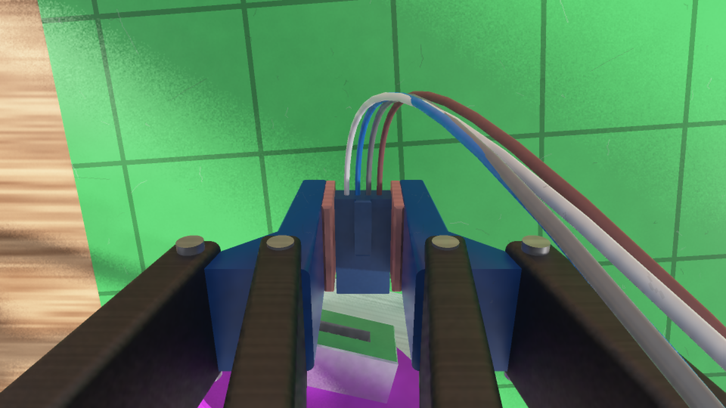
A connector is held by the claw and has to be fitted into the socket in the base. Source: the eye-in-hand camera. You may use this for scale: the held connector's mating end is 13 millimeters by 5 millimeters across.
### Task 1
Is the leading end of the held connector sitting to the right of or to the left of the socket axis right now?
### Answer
right

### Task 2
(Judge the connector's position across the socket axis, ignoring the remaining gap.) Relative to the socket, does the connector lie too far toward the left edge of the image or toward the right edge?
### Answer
It lies too far toward the right edge.

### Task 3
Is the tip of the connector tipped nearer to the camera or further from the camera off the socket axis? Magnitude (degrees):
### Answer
10.6° further

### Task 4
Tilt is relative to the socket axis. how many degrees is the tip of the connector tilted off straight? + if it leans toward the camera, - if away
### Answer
-10.6°

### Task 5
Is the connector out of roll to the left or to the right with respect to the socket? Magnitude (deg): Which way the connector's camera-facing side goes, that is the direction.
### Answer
1.7° right

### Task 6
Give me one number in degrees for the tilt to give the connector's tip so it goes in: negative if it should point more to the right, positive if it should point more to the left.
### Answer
+12.7°

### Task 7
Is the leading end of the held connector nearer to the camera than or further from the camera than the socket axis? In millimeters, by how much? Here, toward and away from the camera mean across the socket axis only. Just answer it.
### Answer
1 mm further

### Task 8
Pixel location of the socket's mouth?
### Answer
(344,331)

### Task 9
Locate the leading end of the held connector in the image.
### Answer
(363,288)

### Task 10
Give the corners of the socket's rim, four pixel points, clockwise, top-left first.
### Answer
(319,320), (370,331), (370,342), (317,330)

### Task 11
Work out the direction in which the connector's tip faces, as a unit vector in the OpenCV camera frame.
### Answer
[0.00, 0.92, 0.40]

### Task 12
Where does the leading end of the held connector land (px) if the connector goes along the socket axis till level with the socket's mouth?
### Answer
(351,330)
